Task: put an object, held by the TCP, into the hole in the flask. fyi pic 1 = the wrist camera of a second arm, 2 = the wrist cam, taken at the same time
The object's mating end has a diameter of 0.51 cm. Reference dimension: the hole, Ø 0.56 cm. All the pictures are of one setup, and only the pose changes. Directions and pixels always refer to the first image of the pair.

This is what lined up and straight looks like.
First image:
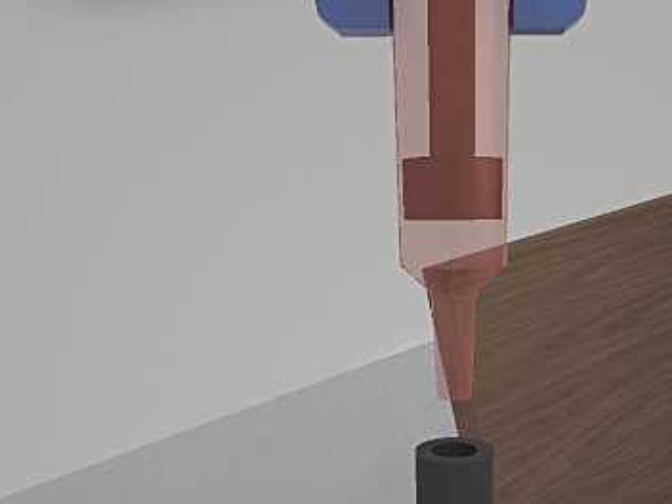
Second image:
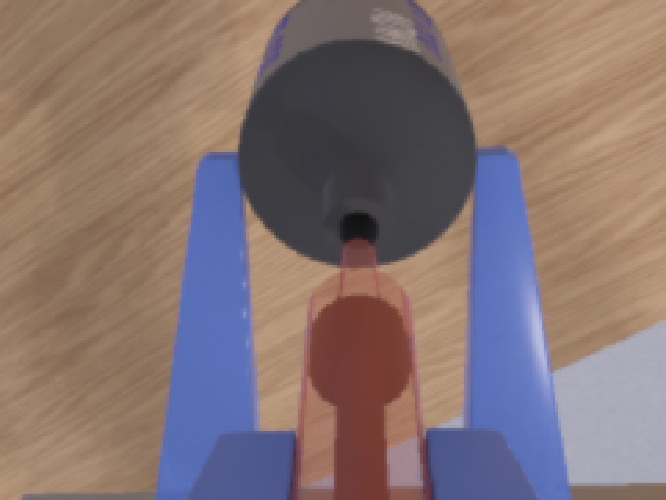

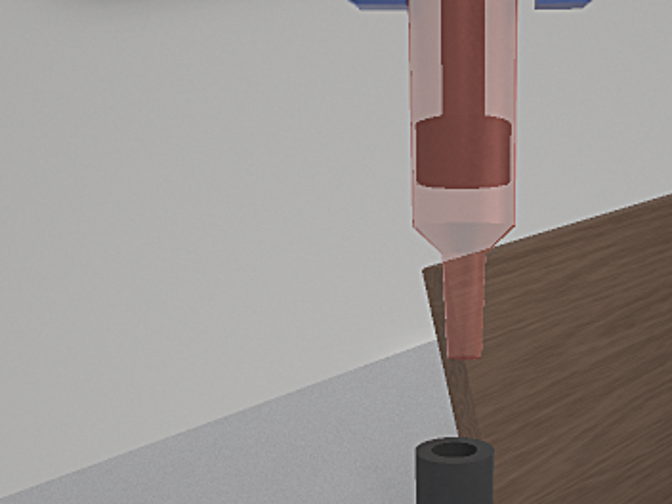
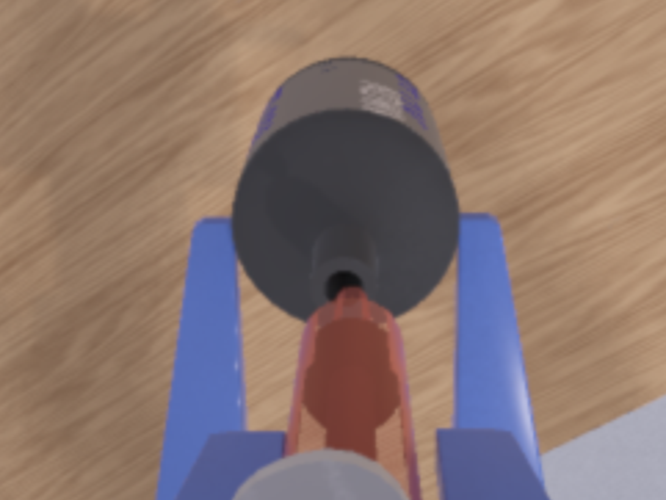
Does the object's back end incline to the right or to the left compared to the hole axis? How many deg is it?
0°
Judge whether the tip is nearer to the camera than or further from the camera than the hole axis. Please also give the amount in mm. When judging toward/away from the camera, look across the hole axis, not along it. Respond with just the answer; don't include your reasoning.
Further, 3.0 mm
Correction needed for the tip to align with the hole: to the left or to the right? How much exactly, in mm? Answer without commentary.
Left, 1.2 mm
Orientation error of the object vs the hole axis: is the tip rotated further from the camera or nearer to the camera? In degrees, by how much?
Nearer, 6°

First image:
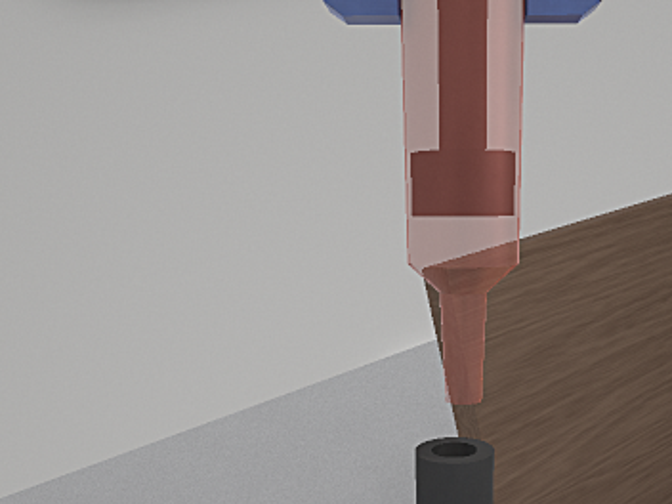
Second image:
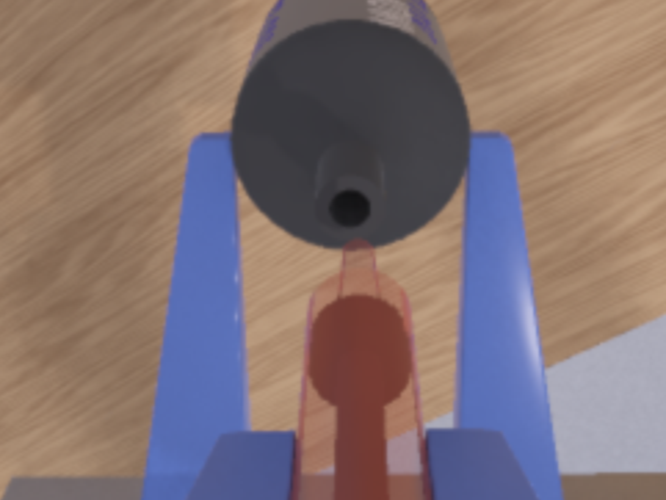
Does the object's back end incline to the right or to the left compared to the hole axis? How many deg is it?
0°
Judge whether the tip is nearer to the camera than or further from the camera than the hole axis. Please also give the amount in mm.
Nearer, 3.0 mm
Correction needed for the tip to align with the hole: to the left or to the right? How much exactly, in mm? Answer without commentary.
Left, 1.1 mm
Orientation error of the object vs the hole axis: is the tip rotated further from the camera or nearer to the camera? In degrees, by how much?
0°
